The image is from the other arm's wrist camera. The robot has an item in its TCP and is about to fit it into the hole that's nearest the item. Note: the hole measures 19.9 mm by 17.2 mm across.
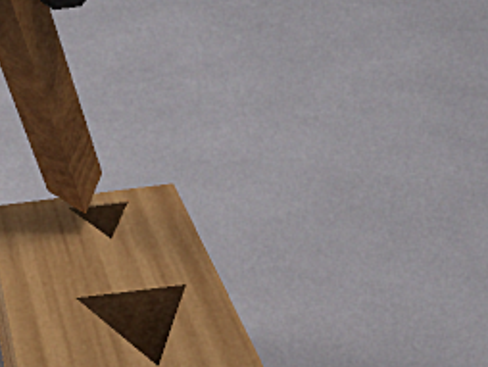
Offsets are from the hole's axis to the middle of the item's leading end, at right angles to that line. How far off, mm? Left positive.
8.0 mm
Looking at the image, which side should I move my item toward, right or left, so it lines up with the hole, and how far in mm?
Right, 8.0 mm
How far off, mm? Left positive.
8.0 mm
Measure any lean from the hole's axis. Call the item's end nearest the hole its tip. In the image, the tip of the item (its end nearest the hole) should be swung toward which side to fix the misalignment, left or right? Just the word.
left
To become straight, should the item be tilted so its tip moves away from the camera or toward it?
It should be tilted so its tip moves toward the camera.
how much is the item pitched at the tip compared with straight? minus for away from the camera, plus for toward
-4°
